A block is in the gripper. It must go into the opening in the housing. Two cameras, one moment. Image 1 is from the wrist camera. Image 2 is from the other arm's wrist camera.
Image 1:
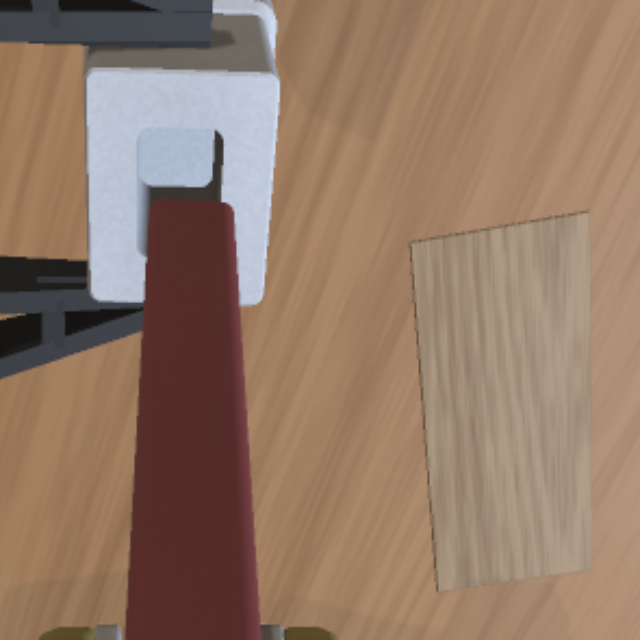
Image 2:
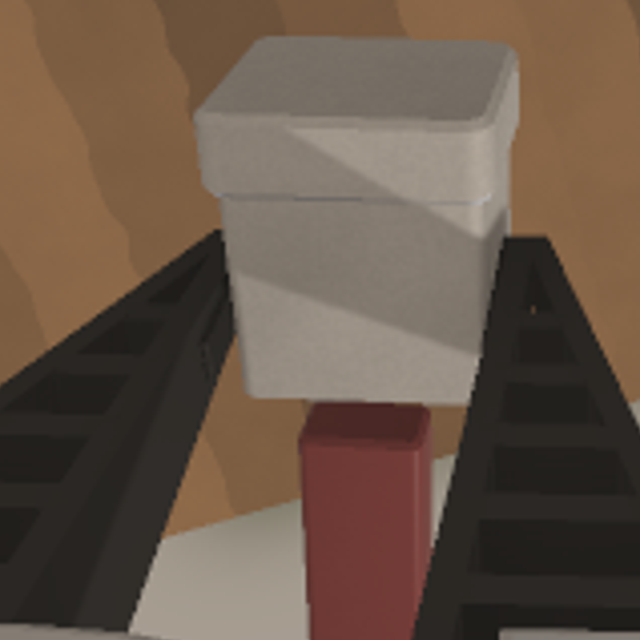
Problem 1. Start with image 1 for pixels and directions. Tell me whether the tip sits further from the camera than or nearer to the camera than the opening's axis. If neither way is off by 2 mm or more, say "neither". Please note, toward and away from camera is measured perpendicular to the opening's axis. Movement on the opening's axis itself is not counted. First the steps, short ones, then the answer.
Image 1: tip at x=188, y=261, opening at x=178, y=195
Image 2: tip at x=366, y=420, opening at x=385, y=349
Let g be the gap along the axis, d the offset away from image 1's camera, and s the offset to the right in image 1
s ≈ 0.9 mm
In image 1 it looks 7.5 mm out along the axis: 0.35 g + 0.94 d - 0.01 s = 7.5
In image 2 it looks 8.8 mm out along the axis: 0.85 g - 0.16 d - 0.5 s = 8.8
Solving: g = 11.6 mm, d = 3.7 mm
Answer: Further

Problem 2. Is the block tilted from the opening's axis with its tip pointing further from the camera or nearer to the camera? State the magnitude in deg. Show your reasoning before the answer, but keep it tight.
If it were straight, the block would be seen about 24° from end-on
It's seen about 26° from end-on
Its back end leans 26 - 24 = 2° further from the camera, so its tip points nearer to the camera
Answer: 2° nearer

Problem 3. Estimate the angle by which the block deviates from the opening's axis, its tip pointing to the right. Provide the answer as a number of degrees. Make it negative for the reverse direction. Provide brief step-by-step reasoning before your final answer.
Tip at x=188, y=261
50 mm back along its center line: x=188, y=514
If it were straight, that would be at x=197, y=494
The difference has a component of 9.3 px to the left
At about 10.93 px/mm, that's 9.3 / 10.93 = 0.9 mm
Its back end leans asin(0.9 / 50) = 1° that way, so its tip points to the right
Answer: +1
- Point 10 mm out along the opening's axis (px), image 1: x=179, y=227
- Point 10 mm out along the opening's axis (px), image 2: x=390, y=416
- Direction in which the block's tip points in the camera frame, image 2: [0.06, -0.90, -0.43]
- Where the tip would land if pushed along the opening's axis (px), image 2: x=359, y=344
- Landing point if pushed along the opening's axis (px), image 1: x=187, y=223
